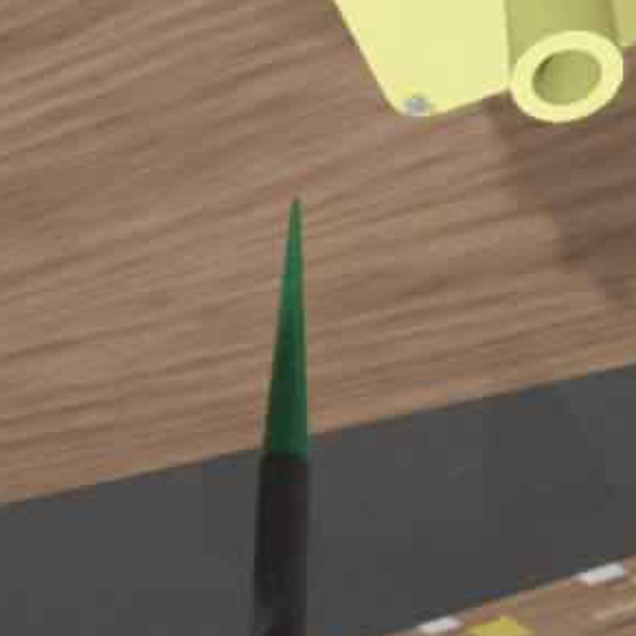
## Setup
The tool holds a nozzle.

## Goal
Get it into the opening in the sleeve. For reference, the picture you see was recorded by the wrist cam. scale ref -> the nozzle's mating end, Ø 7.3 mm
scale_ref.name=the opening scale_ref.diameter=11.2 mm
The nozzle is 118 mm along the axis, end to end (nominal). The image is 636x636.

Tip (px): (296, 200)
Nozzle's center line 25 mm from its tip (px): (291, 316)
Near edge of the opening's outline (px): (569, 49)
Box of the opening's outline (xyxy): [531, 49, 601, 105]
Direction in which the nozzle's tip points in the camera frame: [0.03, -0.87, 0.49]
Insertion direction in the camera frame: [0.03, -0.87, 0.49]
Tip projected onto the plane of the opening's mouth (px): (298, 147)
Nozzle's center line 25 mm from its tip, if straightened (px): (291, 316)
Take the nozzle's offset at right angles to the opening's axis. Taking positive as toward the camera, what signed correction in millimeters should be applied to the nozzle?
+10.1 mm
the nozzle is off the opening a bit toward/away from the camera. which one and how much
away, 10.1 mm
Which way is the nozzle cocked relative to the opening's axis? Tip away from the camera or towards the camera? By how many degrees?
0°
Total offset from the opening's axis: 46.2 mm
